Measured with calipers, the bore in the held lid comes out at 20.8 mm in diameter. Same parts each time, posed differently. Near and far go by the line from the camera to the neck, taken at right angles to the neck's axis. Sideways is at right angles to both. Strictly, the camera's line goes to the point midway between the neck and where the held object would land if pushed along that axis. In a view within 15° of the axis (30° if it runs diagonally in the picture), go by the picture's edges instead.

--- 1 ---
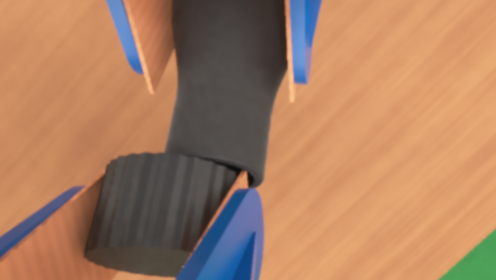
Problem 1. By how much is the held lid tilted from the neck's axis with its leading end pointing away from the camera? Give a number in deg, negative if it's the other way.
0
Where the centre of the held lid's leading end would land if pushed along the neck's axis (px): (179, 175)

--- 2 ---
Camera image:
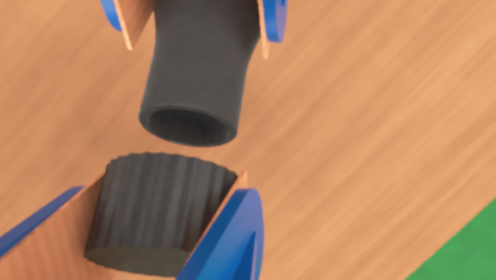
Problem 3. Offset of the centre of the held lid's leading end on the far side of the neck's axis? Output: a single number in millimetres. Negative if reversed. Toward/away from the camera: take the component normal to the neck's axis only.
0.0
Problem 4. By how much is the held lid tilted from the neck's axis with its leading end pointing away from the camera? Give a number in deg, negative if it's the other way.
0
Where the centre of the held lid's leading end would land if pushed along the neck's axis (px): (188, 128)

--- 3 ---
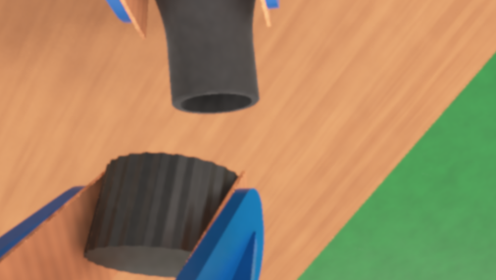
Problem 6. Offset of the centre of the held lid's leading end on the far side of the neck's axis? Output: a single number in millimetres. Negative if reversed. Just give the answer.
-13.4
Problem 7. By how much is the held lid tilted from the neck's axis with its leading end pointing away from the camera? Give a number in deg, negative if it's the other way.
+13
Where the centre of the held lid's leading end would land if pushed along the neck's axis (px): (171, 88)
